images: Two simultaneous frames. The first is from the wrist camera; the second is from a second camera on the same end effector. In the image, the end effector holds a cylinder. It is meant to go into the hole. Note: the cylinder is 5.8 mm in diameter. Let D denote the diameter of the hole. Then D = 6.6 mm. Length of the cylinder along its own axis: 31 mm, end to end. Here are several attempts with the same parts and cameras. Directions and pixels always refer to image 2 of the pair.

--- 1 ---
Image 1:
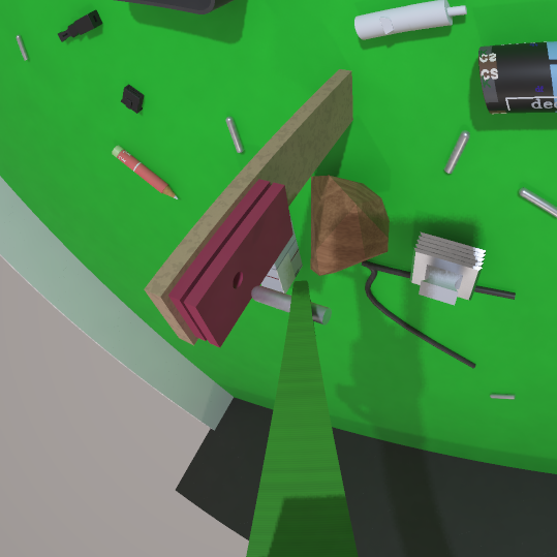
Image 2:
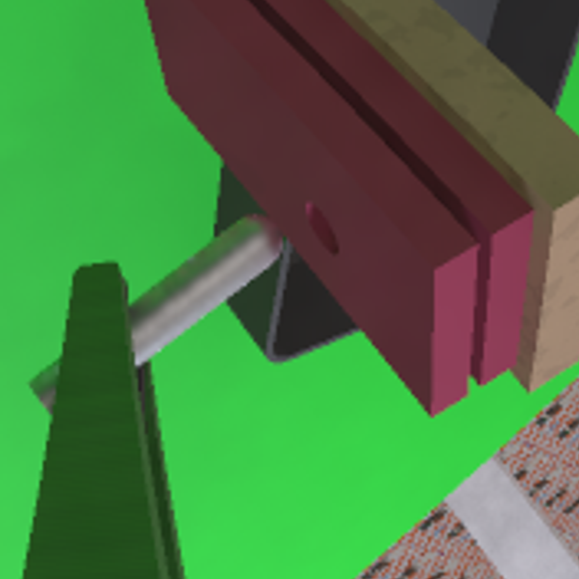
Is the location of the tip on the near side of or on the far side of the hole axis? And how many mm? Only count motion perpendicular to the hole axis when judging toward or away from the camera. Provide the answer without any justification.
near side, 4 mm
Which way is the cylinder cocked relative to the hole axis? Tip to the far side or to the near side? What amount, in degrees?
near side, 6°
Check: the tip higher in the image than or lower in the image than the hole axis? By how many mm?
higher, 3 mm
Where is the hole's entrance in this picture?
(322, 229)

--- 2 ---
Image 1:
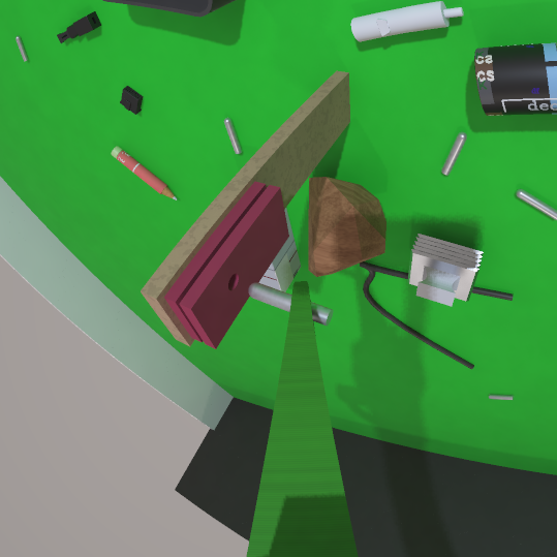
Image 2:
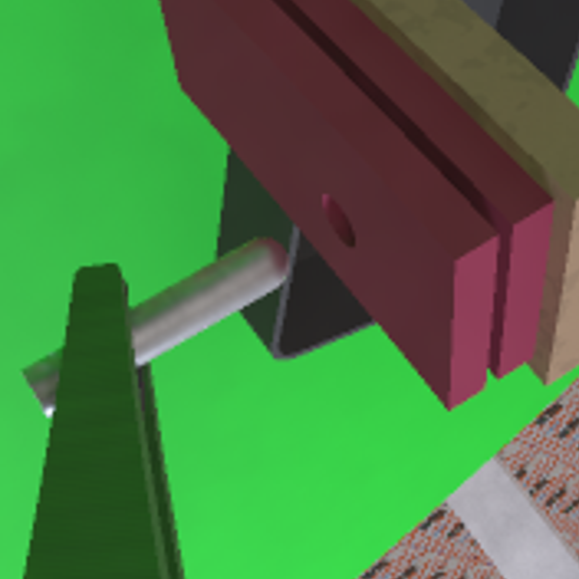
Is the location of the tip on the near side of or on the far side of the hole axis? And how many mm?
0 mm
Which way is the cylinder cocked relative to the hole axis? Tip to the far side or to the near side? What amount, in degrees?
0°
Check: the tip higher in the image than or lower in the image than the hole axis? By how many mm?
0 mm
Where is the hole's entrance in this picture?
(338, 221)

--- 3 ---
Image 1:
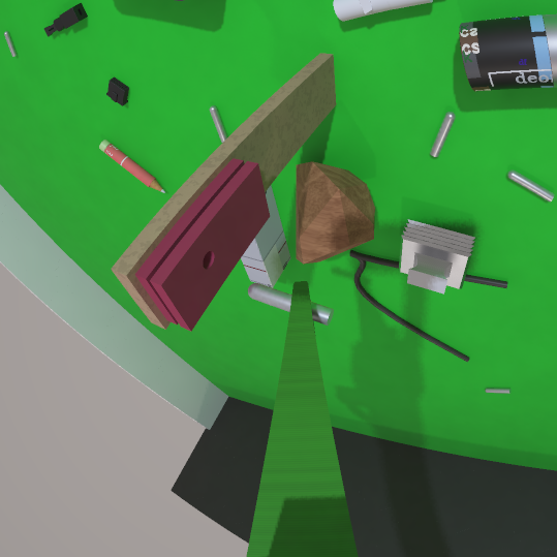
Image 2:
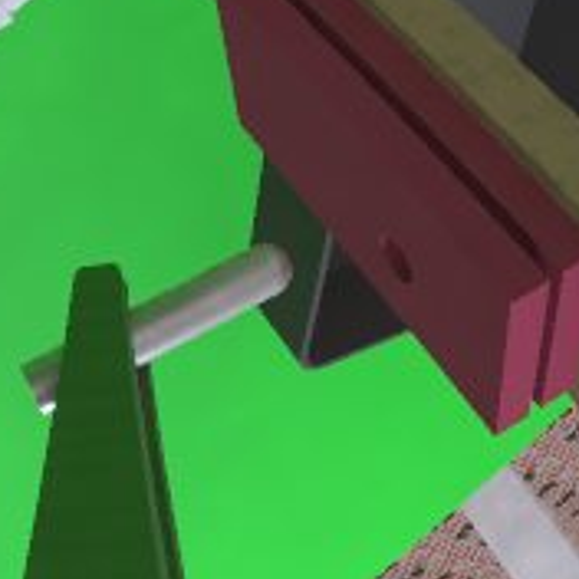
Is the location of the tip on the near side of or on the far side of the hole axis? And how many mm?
near side, 9 mm
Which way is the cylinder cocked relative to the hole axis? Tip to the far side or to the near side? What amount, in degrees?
far side, 1°
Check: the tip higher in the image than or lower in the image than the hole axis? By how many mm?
higher, 6 mm
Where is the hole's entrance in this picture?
(396, 259)

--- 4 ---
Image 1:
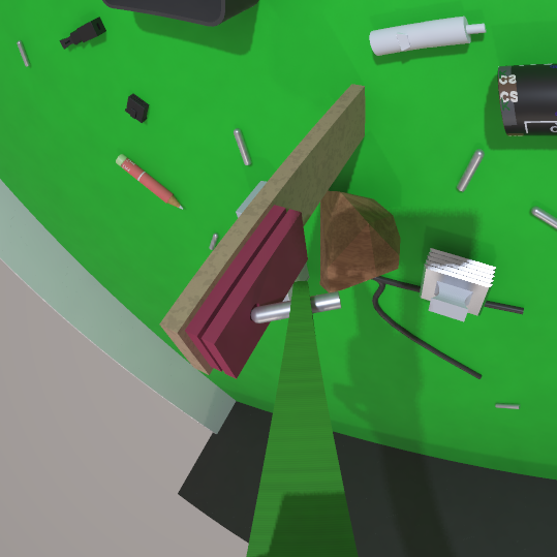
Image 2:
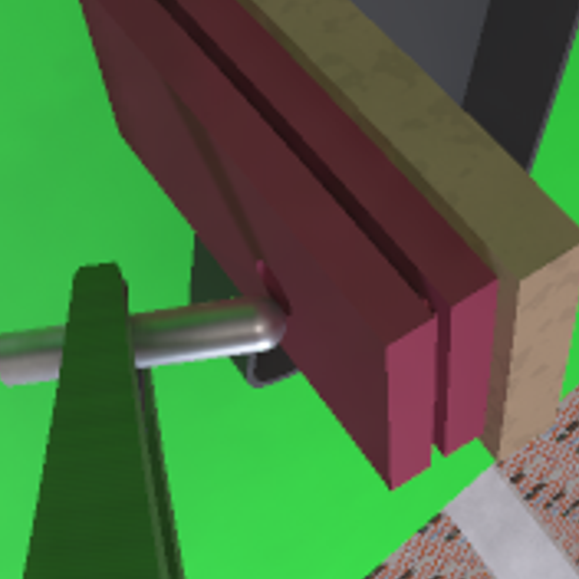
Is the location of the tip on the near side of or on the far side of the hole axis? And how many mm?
0 mm
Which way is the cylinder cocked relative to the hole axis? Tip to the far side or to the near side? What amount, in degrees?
near side, 24°
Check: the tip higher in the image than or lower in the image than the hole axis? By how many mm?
lower, 3 mm
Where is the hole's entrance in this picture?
(274, 288)
